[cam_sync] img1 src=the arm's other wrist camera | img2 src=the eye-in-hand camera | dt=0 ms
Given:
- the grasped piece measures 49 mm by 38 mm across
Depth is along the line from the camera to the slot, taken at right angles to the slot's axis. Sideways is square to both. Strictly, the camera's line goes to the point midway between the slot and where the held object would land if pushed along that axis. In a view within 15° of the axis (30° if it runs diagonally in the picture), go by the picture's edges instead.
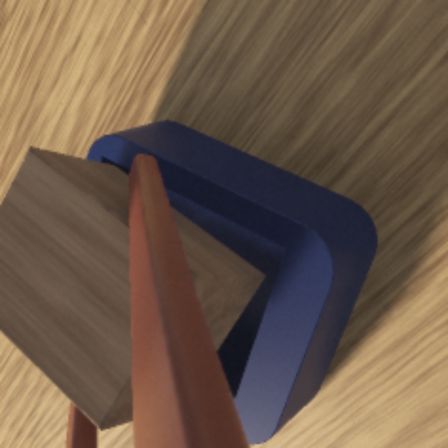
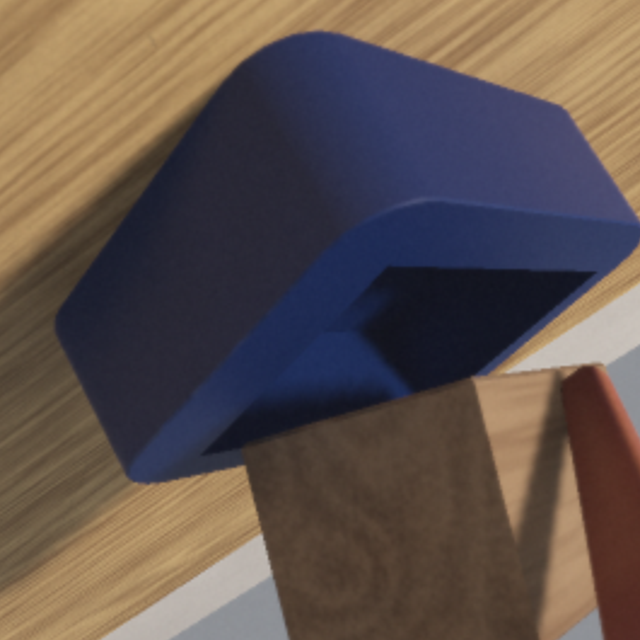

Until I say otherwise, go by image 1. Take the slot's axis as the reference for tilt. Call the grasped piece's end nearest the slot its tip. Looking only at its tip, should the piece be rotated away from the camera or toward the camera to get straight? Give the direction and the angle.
Toward the camera, 15°
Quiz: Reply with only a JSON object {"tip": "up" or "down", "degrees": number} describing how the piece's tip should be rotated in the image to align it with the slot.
{"tip": "up", "degrees": 13}
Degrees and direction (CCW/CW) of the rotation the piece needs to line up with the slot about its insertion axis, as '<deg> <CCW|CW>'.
8 CCW
